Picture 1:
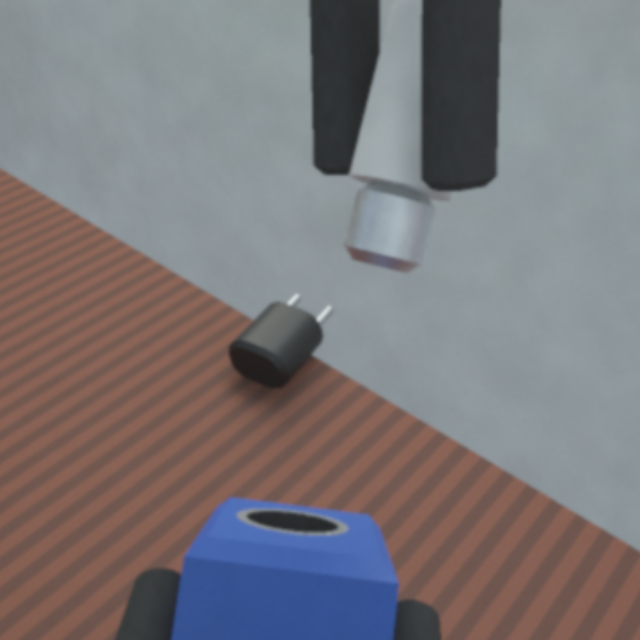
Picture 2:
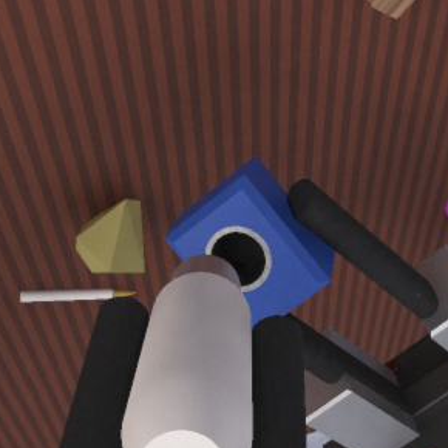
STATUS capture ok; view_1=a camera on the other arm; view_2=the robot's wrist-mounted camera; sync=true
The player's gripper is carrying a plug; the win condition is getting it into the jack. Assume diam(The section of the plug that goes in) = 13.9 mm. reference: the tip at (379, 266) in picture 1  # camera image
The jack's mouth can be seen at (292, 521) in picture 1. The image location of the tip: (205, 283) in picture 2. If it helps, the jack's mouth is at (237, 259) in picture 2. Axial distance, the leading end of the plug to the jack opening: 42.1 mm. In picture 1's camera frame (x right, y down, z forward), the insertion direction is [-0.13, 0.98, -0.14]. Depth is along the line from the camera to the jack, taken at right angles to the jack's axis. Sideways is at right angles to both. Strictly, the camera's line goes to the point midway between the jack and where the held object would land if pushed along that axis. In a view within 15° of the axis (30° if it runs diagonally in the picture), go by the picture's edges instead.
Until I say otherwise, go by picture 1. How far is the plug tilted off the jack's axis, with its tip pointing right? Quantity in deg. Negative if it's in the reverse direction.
-7
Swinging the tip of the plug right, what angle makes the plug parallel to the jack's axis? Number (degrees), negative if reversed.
+7
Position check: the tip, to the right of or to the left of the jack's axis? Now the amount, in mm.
8.9 mm right
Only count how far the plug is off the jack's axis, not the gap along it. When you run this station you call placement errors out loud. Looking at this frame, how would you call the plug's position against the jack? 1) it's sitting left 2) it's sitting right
2
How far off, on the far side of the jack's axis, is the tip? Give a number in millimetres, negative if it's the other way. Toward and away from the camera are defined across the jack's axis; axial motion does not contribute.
+9.2
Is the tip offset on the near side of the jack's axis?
No
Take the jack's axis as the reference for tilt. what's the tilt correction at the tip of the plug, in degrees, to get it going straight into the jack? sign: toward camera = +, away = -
+7°
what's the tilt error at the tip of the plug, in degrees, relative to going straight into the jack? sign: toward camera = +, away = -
-7°
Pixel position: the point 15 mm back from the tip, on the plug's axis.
(400, 182)
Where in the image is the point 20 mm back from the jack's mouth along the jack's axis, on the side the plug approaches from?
(309, 391)
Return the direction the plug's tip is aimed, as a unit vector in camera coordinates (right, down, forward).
[-0.24, 0.97, -0.02]
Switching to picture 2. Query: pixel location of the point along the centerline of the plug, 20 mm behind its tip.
(198, 338)
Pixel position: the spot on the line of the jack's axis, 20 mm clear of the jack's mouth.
(222, 294)
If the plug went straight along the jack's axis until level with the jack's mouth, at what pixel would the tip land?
(242, 211)
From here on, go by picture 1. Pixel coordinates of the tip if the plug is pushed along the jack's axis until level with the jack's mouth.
(349, 517)
